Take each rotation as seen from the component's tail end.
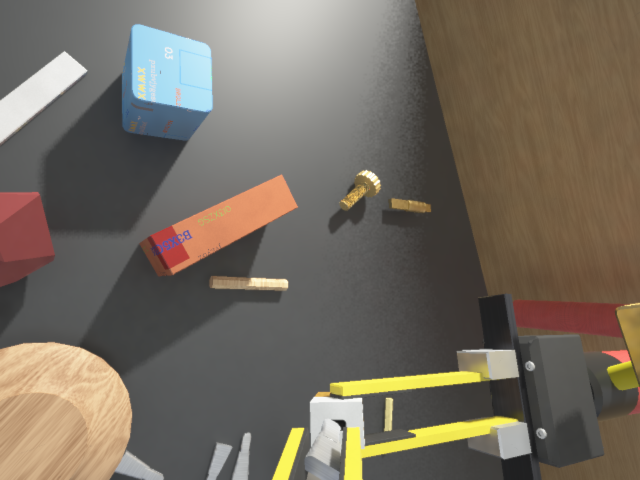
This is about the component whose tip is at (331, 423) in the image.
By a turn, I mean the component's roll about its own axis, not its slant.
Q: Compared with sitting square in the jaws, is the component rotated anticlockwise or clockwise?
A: Clockwise
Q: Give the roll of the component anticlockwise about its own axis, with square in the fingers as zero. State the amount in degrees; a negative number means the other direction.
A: -31
